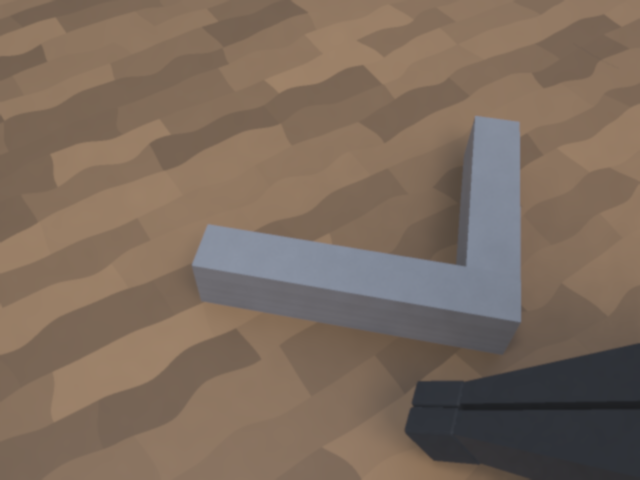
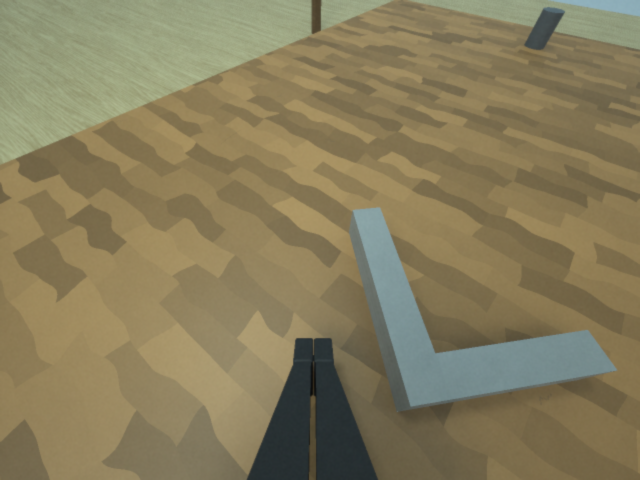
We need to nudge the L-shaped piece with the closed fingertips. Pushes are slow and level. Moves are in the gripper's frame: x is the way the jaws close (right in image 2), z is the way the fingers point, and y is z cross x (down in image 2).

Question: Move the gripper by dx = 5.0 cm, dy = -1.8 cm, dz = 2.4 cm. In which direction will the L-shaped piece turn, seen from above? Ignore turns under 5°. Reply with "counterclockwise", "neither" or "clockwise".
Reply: clockwise
